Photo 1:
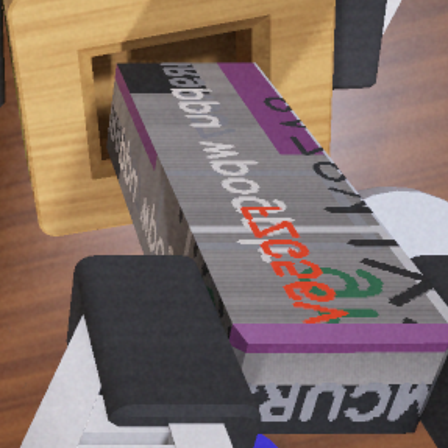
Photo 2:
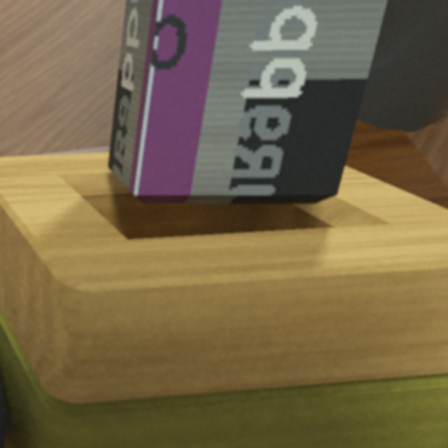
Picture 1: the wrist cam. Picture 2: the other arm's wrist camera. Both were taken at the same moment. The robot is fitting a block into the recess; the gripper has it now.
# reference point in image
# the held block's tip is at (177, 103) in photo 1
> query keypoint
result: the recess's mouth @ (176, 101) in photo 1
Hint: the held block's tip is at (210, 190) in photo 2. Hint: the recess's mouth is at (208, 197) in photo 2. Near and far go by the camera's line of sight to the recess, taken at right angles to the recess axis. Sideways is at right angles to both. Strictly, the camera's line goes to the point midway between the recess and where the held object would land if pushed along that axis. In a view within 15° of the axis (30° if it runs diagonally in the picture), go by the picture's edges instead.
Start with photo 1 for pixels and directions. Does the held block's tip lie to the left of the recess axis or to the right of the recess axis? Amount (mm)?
0 mm
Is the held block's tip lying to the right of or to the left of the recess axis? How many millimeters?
0 mm
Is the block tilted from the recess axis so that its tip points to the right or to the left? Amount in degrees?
left, 1°
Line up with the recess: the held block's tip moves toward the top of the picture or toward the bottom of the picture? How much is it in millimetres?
0 mm
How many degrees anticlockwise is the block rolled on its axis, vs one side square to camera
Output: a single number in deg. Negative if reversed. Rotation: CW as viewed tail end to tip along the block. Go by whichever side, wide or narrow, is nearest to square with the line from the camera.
-34
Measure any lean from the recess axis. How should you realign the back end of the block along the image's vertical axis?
Tilt it up
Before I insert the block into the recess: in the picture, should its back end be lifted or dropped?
Lifted
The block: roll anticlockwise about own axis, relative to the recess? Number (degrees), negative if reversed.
-11
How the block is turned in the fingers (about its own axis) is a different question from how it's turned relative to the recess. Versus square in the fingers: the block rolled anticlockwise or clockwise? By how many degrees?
0°
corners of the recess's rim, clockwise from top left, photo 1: (92, 61), (256, 31), (257, 139), (103, 165)
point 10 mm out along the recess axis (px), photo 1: (198, 133)
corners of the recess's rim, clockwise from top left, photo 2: (80, 179), (263, 169), (358, 217), (139, 230)
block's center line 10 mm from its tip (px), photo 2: (233, 61)
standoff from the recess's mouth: 1 mm
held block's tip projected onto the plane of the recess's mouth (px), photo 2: (209, 196)
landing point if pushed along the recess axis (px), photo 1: (176, 101)
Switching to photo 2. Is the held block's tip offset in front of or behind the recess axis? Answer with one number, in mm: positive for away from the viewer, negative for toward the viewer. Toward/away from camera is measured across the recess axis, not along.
0
